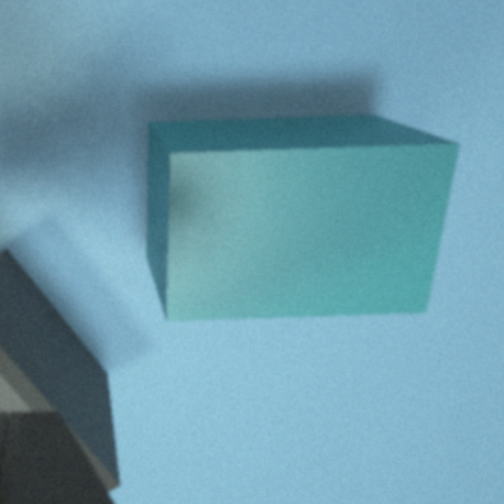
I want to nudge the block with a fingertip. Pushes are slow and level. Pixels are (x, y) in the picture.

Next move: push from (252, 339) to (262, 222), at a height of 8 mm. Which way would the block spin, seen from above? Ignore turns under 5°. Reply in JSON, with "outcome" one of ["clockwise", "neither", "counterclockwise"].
{"outcome": "neither"}
